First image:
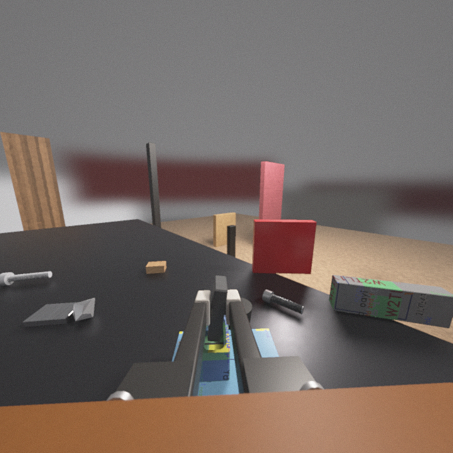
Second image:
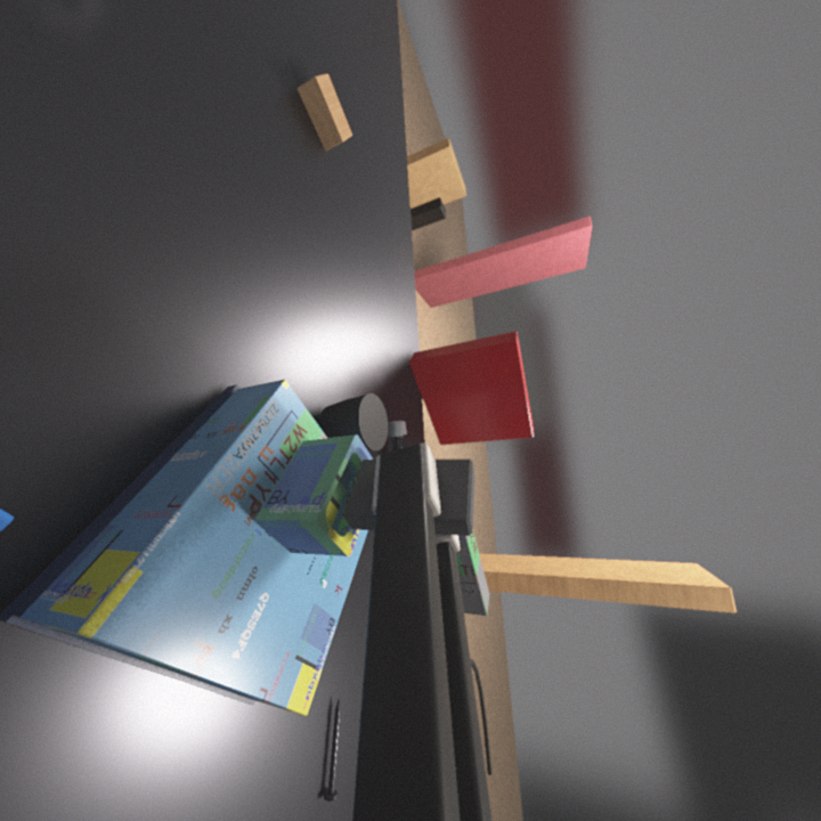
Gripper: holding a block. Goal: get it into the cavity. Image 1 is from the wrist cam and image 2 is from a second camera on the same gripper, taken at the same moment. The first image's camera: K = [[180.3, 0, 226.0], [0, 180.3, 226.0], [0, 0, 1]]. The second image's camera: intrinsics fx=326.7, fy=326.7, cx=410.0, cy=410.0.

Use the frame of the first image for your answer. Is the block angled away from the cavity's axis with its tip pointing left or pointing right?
left

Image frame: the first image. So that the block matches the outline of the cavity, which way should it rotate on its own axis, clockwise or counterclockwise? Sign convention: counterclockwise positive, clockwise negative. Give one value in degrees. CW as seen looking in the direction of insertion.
0.0

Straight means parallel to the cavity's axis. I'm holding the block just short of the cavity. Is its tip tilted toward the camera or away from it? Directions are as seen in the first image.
Toward the camera.
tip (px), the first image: (214, 330)
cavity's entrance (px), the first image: (214, 331)
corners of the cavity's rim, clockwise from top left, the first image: (205, 319), (223, 318), (224, 347), (203, 348)
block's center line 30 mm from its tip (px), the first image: (219, 291)
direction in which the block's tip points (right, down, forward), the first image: [-0.14, 0.98, 0.16]
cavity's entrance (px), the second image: (353, 492)
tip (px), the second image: (355, 492)
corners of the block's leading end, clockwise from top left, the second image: (360, 462), (367, 474), (349, 526), (341, 514)
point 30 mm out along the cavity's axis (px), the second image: (443, 489)
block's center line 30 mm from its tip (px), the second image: (449, 494)
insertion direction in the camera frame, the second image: [-0.91, 0.12, 0.39]
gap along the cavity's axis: 1.0 mm
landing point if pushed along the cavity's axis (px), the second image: (353, 492)
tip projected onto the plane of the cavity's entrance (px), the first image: (214, 332)
